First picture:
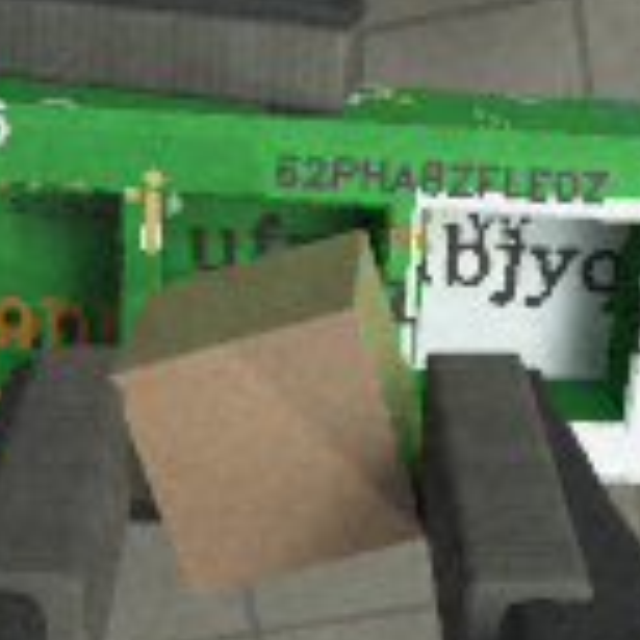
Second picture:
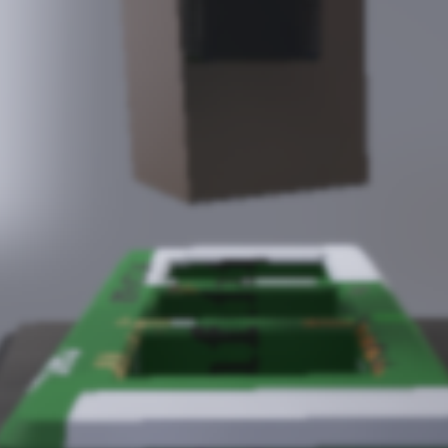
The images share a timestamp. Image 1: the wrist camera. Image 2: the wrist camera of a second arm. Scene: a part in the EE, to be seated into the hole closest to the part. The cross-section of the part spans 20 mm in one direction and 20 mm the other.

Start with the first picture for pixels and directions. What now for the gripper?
Swing the part's rear end 4° to the right and 2° away from the viewer, pivoting on its leading end. Turn it 21° clockwise, as seen from its rear end. Shift the part 2.1 mm to the left. Then guide it straight in.
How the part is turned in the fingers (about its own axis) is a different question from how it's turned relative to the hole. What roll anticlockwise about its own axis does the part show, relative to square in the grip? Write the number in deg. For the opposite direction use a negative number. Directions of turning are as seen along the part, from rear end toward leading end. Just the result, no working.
18
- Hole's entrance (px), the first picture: (268, 308)
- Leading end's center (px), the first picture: (290, 359)
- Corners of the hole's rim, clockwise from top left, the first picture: (162, 197), (385, 210), (368, 413), (155, 401)
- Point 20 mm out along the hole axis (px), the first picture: (265, 391)
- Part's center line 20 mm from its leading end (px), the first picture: (270, 447)
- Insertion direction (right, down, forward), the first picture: [0.02, -0.38, 0.93]
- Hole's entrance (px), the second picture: (247, 300)
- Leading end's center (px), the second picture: (246, 182)
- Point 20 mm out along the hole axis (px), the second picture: (245, 116)
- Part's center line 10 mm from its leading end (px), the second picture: (241, 90)
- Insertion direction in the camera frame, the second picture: [0.02, 0.99, 0.17]
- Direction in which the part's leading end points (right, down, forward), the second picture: [0.05, 0.97, 0.24]
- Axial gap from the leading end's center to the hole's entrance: 12.8 mm
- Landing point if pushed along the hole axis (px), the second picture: (247, 297)
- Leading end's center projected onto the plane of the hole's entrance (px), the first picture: (290, 309)
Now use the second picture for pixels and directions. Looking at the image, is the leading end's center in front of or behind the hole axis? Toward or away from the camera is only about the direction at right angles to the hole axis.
Behind
